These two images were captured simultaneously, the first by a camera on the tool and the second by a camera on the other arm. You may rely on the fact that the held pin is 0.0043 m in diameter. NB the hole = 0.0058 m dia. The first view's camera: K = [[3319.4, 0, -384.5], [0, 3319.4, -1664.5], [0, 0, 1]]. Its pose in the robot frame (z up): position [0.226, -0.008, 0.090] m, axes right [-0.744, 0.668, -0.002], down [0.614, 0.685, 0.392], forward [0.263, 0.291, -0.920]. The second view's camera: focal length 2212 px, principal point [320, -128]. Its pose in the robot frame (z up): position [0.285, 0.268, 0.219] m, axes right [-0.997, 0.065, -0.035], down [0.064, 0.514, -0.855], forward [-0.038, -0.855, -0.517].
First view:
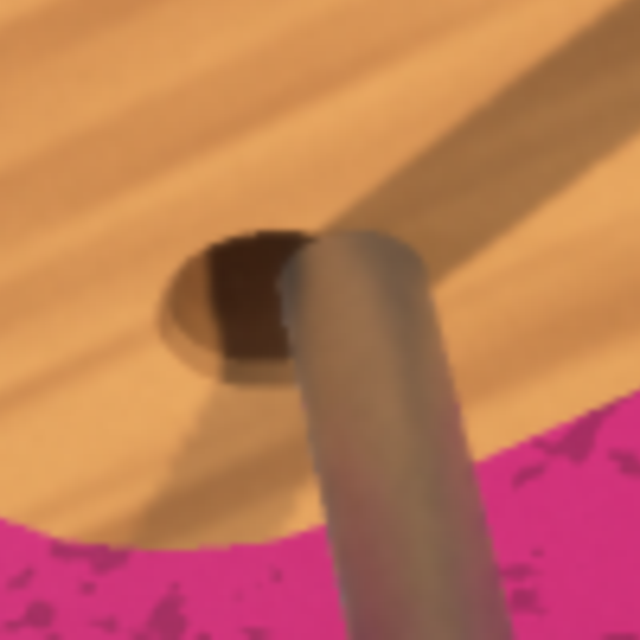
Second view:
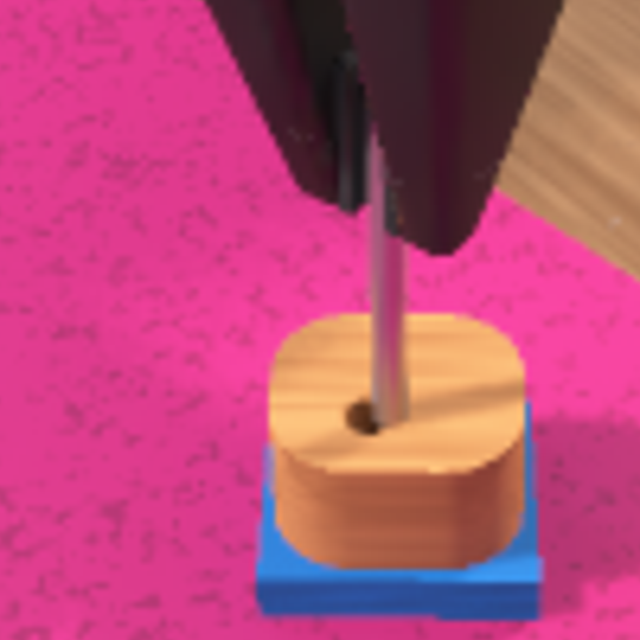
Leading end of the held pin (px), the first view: [353, 282]
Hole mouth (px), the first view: [271, 310]
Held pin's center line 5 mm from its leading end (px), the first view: [389, 450]
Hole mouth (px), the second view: [369, 414]
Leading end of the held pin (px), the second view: [390, 414]
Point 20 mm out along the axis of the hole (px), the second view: [365, 289]
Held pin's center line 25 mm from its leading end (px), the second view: [386, 256]
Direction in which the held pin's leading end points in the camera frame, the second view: [0.04, 0.86, 0.52]
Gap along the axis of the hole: 0 mm
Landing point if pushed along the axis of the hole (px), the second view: [391, 415]
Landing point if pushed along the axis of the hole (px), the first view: [352, 277]

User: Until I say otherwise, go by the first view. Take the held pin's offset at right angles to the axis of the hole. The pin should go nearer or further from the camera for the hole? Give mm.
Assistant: Further, 1 mm.

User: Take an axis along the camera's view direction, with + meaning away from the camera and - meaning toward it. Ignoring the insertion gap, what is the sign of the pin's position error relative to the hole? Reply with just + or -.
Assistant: -
